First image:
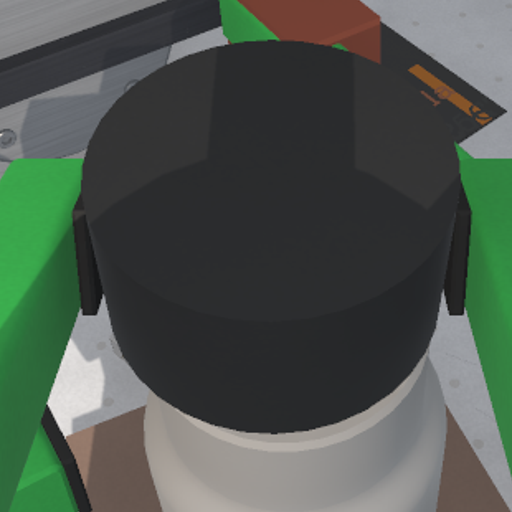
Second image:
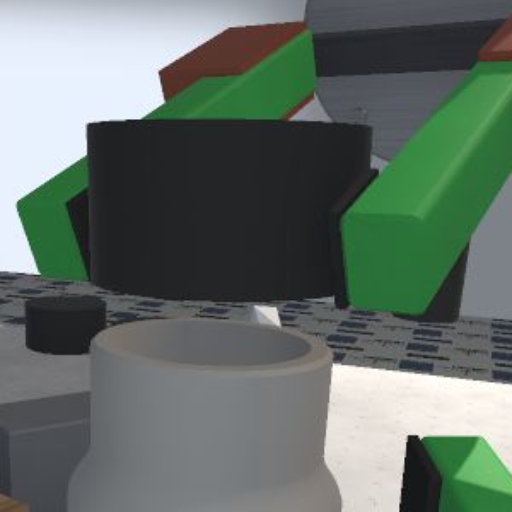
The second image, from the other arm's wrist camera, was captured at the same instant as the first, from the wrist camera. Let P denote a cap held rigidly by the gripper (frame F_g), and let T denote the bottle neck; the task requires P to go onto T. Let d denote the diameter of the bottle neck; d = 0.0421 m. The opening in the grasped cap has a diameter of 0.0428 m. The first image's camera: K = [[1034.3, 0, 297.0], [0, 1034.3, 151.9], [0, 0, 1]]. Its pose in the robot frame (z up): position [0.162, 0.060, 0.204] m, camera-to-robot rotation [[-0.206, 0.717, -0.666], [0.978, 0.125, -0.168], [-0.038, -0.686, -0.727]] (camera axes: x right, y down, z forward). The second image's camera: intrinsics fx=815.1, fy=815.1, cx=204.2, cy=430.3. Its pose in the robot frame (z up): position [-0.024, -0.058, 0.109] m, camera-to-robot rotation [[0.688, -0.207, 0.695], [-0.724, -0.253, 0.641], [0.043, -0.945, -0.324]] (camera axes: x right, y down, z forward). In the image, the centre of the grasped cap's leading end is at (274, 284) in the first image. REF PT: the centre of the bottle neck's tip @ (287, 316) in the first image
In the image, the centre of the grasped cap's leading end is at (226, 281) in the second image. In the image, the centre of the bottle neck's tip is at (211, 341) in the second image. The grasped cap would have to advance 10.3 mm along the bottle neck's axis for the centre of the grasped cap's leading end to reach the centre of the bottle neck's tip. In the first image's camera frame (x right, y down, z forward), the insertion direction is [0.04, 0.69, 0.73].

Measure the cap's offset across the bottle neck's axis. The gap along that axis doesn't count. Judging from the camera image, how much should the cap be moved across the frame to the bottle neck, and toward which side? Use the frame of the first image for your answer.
1 mm toward the right
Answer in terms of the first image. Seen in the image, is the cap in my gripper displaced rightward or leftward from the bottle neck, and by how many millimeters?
Leftward, 1 mm
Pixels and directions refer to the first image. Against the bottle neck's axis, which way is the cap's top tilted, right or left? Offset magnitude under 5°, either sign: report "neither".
neither
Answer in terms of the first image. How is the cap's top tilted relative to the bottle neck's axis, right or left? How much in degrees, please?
Right, 2°
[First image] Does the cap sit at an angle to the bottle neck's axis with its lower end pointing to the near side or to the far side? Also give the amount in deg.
0°
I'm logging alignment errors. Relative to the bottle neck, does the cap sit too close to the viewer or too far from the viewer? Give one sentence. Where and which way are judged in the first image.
It sits too close to the viewer.
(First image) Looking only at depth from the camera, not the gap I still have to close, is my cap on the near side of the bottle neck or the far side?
It's on the near side.
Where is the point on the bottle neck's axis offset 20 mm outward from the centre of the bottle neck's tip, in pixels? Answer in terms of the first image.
(280, 230)
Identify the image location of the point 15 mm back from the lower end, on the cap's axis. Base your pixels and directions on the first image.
(272, 214)
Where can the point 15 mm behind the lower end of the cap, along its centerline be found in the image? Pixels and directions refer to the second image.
(227, 190)
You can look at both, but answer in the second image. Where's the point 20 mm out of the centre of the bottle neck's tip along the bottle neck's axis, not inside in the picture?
(217, 223)
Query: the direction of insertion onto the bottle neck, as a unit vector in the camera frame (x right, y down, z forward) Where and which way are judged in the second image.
[-0.04, 0.95, 0.32]
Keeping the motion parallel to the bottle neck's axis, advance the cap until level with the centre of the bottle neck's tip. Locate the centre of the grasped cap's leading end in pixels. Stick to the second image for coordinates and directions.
(223, 340)
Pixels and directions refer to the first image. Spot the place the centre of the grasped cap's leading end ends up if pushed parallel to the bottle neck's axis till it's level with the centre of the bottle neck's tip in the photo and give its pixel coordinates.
(278, 326)
